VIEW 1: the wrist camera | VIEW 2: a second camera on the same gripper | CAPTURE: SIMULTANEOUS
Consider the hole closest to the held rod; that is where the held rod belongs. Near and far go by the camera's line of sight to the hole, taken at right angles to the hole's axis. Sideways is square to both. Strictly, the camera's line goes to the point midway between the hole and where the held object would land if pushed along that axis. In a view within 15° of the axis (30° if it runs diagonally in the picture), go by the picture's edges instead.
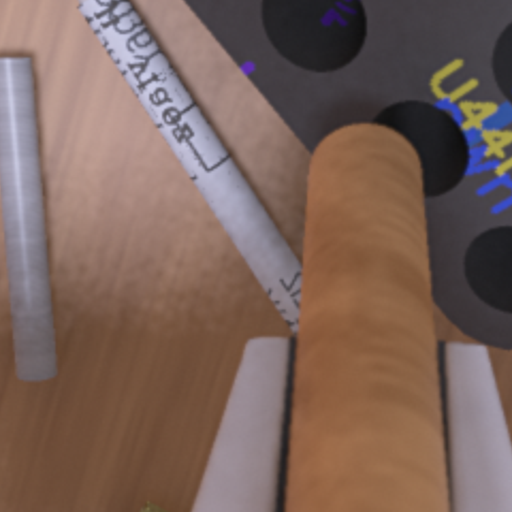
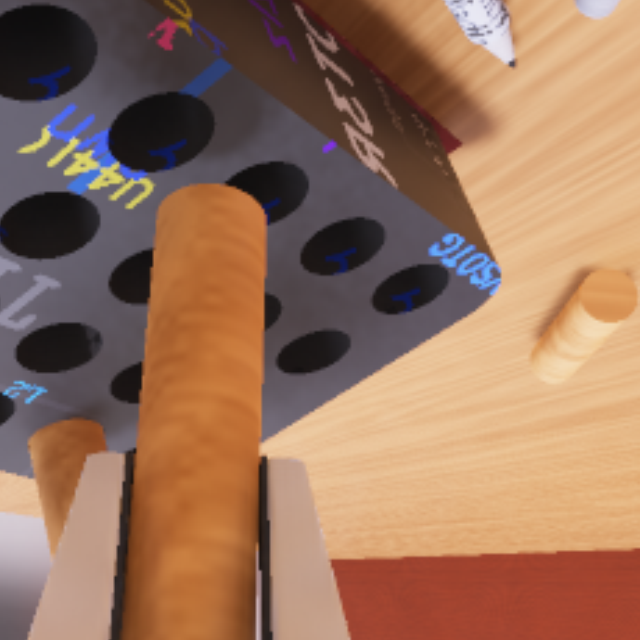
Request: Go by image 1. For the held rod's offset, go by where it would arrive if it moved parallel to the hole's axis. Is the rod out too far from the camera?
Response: No

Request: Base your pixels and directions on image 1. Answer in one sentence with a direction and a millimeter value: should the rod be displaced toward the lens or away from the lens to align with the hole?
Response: It should be displaced 0.9 mm away from the lens.

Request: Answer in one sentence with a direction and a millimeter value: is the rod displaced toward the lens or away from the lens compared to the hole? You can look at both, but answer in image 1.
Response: It is displaced 0.9 mm toward the lens.

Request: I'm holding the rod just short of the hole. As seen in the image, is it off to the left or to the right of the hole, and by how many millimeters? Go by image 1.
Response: To the left, 4.6 mm

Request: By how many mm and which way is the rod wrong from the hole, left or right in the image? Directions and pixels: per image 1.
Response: 4.6 mm left

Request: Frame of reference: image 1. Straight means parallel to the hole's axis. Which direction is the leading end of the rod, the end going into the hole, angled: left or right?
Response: left

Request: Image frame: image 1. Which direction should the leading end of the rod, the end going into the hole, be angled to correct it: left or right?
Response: right
